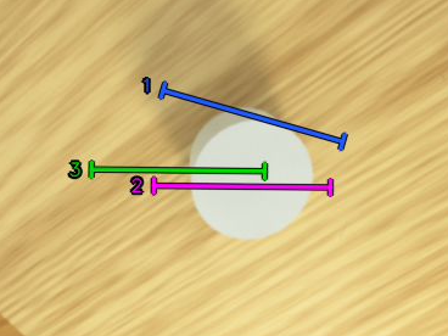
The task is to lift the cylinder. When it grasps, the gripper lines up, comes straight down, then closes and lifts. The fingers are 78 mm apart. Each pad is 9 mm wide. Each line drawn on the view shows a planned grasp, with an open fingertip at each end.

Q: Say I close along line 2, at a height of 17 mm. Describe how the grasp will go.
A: It's held firmly, and lifts cleanly.
